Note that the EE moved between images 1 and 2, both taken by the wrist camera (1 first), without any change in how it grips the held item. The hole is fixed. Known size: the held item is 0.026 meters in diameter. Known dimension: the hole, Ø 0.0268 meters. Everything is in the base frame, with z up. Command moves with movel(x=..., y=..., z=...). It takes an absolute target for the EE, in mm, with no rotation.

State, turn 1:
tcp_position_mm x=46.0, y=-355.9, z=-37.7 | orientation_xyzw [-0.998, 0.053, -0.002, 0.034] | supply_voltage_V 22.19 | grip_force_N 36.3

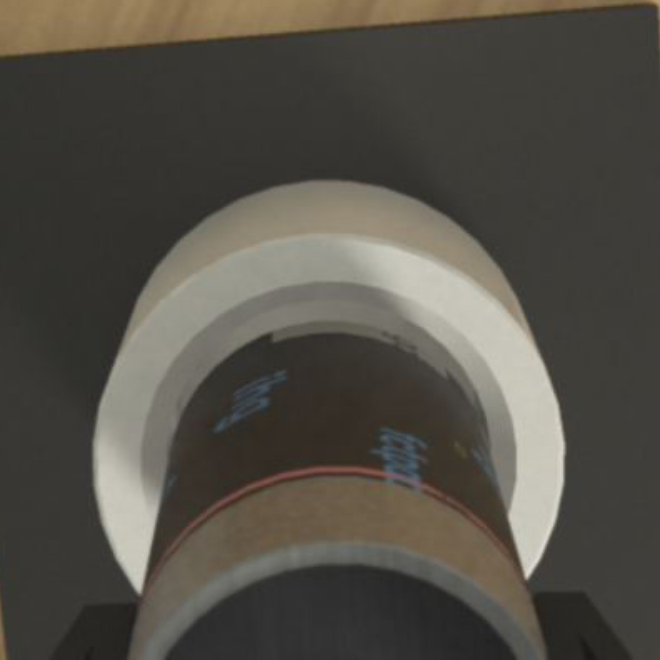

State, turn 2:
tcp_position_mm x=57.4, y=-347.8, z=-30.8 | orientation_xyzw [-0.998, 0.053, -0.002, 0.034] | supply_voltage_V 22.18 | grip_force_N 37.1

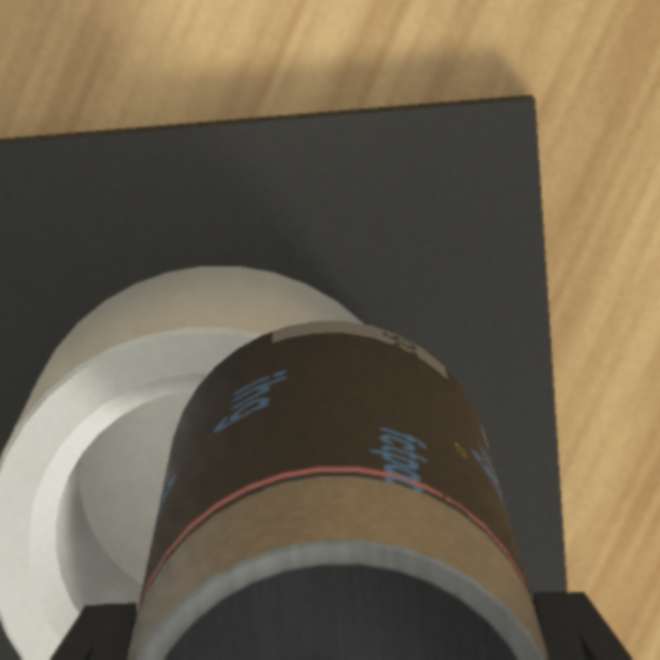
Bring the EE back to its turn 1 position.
movel(x=46.0, y=-355.9, z=-37.7)
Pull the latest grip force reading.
37.1 N
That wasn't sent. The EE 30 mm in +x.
movel(x=87.4, y=-347.8, z=-30.8)
